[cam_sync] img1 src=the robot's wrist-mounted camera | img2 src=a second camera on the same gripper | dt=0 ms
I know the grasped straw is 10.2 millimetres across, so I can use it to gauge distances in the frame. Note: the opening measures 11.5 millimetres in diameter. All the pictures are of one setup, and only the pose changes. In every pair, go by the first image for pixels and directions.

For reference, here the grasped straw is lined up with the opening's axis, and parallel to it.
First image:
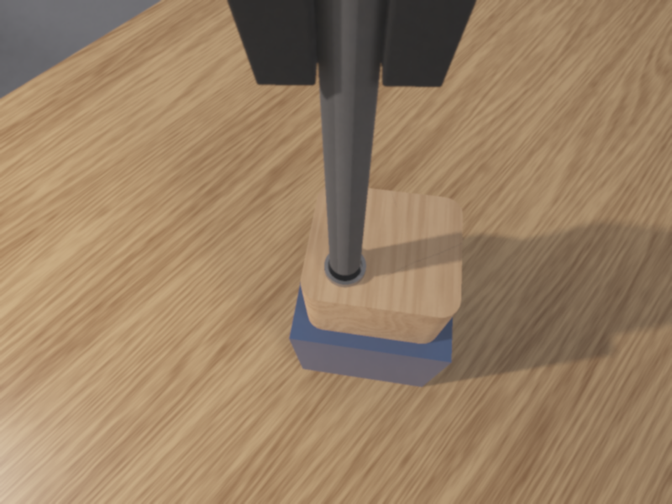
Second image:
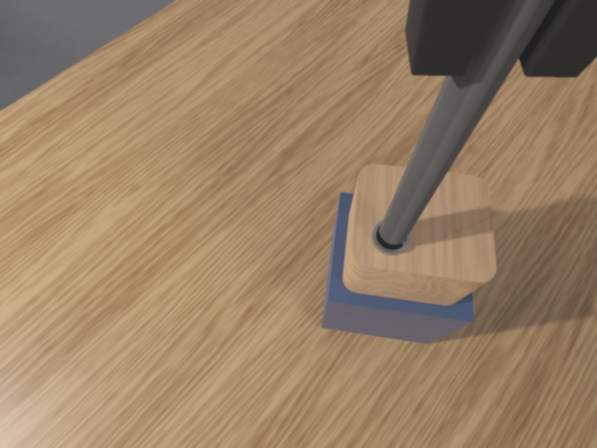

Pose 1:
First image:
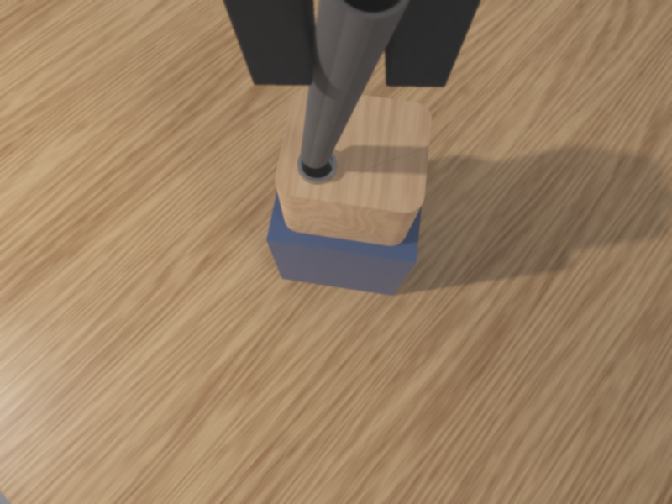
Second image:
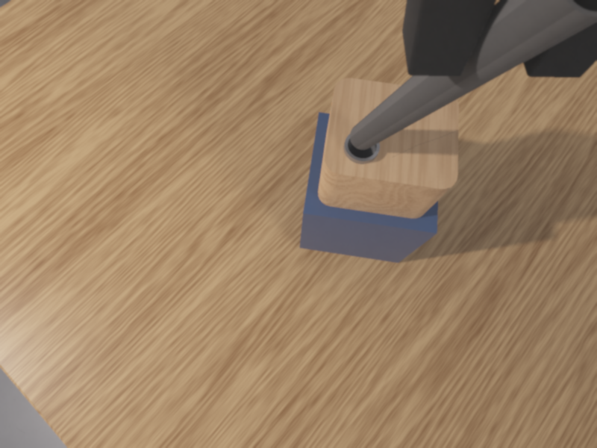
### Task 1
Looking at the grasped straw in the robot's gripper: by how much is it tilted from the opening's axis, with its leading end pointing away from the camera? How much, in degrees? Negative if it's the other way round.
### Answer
20

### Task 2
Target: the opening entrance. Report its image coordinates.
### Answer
[317, 163]

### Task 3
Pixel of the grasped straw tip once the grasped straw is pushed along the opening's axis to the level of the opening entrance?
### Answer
[315, 160]

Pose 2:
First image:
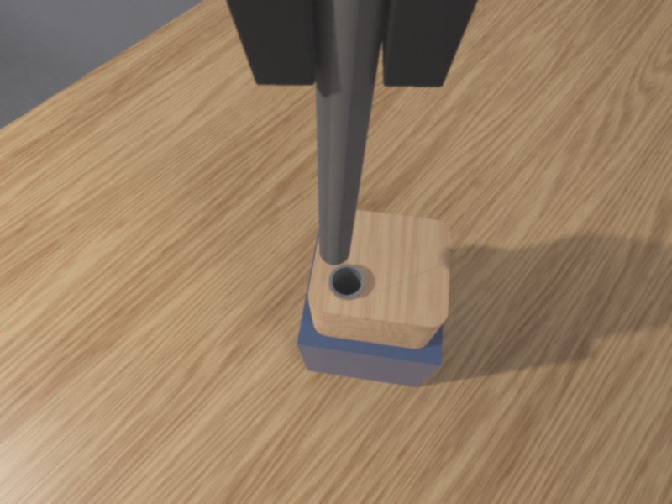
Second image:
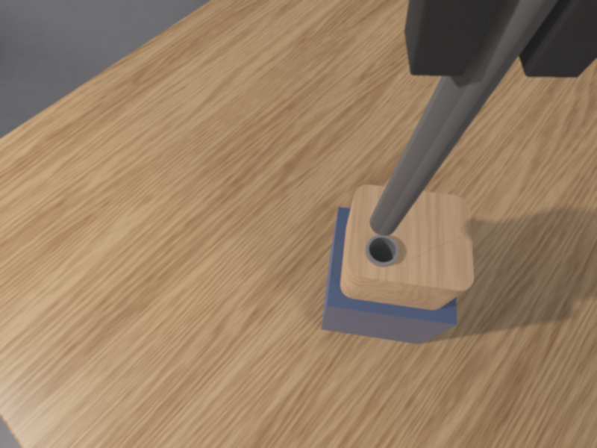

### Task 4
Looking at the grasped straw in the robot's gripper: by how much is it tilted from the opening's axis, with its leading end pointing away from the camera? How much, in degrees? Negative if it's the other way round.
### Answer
3

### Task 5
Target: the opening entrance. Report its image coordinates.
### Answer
[346, 280]

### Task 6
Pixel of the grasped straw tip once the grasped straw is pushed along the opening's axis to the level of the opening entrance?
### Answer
[335, 278]
